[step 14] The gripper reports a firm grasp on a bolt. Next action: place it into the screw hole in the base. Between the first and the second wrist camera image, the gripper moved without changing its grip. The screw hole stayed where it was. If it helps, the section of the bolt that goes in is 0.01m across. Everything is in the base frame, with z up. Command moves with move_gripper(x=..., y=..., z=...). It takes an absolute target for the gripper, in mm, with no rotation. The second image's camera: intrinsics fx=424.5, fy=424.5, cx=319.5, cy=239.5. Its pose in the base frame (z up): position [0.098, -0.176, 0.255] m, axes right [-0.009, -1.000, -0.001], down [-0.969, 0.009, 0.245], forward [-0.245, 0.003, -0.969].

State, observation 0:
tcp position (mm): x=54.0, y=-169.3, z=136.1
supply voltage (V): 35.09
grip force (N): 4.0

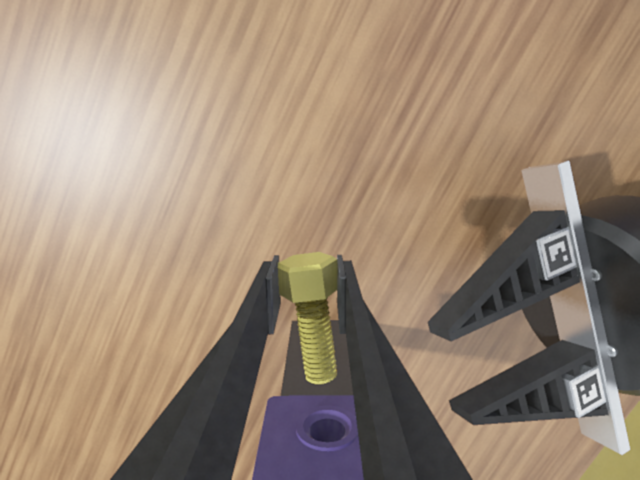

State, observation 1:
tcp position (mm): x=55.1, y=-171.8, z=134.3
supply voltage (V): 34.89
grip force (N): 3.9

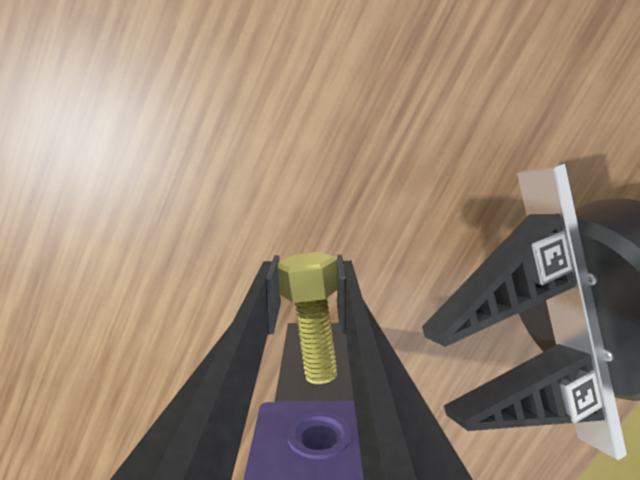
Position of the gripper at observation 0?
x=54.0, y=-169.3, z=136.1
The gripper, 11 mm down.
move_gripper(x=55.1, y=-171.8, z=123.3)
